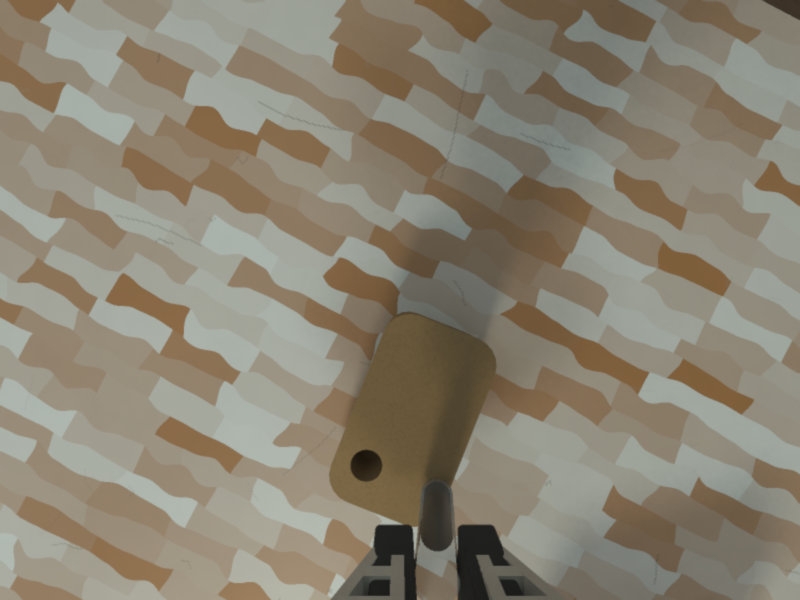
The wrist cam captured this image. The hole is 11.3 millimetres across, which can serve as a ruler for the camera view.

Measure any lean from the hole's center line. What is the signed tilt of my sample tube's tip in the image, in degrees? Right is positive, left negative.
6°
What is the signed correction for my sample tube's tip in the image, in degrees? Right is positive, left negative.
-6°
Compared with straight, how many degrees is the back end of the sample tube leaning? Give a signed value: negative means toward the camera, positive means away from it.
-3°
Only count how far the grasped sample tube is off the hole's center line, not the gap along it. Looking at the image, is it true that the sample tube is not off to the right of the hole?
No
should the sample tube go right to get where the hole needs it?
no
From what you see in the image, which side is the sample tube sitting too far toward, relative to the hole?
The right
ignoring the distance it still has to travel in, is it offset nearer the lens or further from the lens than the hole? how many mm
further from the lens, 8.1 mm
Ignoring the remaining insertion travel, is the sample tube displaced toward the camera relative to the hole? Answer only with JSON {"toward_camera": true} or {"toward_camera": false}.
{"toward_camera": false}
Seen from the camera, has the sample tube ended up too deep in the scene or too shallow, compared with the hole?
Too deep
